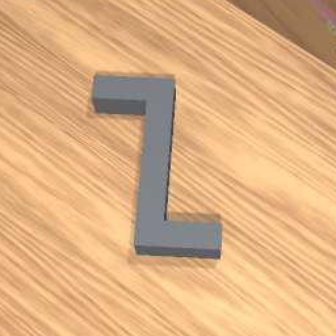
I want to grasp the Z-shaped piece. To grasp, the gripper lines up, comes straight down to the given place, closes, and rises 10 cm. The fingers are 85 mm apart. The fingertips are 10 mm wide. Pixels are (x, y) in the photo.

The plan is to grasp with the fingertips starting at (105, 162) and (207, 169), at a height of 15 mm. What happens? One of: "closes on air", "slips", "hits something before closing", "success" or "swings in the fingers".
success
